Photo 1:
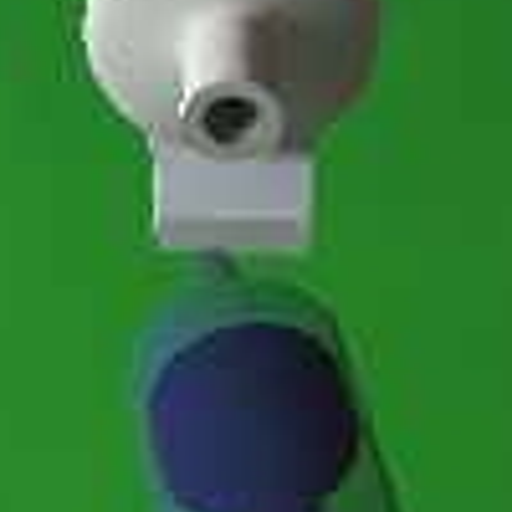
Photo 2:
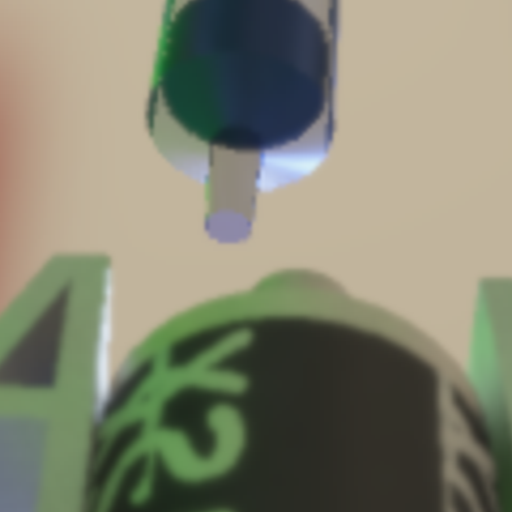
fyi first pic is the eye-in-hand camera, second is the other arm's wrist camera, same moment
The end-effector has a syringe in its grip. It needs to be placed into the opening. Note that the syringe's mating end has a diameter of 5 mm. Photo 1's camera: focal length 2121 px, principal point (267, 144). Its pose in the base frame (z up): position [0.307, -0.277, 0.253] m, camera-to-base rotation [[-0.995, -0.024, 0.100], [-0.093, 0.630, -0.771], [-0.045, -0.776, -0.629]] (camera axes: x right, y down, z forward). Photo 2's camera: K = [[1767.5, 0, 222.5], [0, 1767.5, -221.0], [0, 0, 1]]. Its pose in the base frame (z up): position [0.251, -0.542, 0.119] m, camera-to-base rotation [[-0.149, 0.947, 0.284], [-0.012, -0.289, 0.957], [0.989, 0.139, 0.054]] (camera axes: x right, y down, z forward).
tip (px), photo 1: (210, 264)
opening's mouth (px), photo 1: (232, 121)
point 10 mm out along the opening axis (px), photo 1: (231, 188)
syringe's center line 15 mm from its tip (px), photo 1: (242, 381)
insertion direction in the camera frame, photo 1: [-0.01, -0.58, 0.82]
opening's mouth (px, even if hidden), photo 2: (299, 314)
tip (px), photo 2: (228, 227)
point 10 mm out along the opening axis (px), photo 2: (302, 236)
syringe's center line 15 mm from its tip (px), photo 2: (241, 106)
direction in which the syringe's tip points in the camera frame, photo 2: [-0.08, 0.53, -0.84]
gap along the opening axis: 12 mm
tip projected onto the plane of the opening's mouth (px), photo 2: (217, 322)
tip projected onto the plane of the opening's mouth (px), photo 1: (212, 178)
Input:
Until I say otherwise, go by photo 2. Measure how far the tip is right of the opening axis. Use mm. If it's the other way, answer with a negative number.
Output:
-6
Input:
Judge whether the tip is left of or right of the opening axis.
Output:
left
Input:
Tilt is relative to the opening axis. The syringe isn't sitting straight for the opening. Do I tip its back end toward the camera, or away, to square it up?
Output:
Away
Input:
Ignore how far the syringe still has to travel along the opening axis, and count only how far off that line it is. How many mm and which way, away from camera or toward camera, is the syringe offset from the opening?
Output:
2 mm away from the camera.
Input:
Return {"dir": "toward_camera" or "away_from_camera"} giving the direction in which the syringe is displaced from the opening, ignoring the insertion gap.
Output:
{"dir": "away_from_camera"}
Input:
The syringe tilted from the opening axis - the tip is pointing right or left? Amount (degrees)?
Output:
0°
